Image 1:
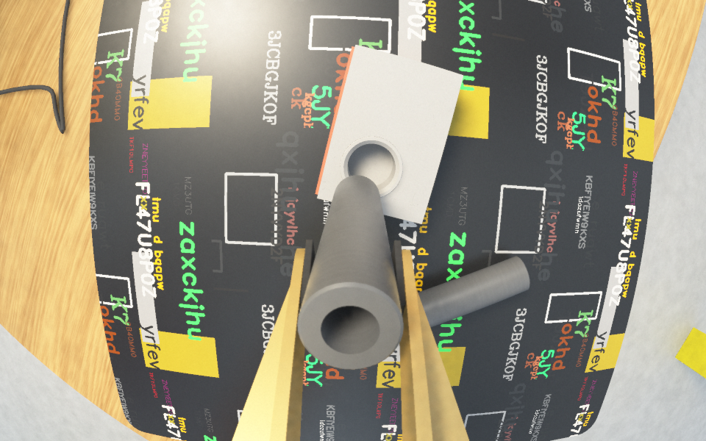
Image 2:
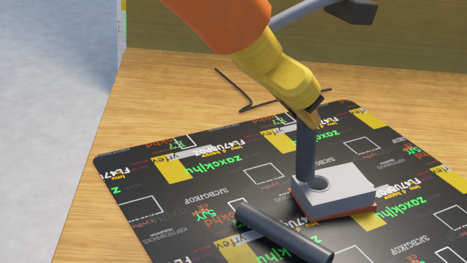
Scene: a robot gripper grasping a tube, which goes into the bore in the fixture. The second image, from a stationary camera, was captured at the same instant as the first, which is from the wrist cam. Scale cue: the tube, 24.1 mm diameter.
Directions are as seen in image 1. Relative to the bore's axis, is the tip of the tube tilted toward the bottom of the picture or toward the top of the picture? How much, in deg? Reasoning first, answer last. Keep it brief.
Tip at (356, 197)
50 mm back along its center line: (355, 228)
If it were straight, that would be at (357, 223)
The difference has a component of 4.9 px toward the bottom of the picture
At about 2.42 px/mm, that's 4.9 / 2.42 = 2.0 mm
Its rear end leans asin(2.0 / 50) = 2° that way, so its tip points toward the top of the picture
=> 2 deg up
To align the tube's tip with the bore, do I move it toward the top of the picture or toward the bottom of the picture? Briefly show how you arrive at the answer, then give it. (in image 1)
Tip at (356, 197), bore at (371, 168)
Gap along the axis ≈ 11.0 mm
Pushed straight in, it lands at (356, 193)
Its miss has a component of 25.5 px toward the bottom of the picture
Scale that way ≈ 1.8 px/mm
Offset = 25.5 / 1.8 = 14.2 mm
=> up
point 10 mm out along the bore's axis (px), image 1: (372, 170)
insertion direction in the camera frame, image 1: [0.00, -0.26, 0.97]
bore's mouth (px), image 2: (317, 182)
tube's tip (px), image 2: (305, 176)
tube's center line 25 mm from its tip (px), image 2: (305, 160)
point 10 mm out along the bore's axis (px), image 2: (318, 176)
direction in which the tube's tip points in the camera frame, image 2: [0.05, 0.82, 0.57]
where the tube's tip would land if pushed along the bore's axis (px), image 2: (304, 183)
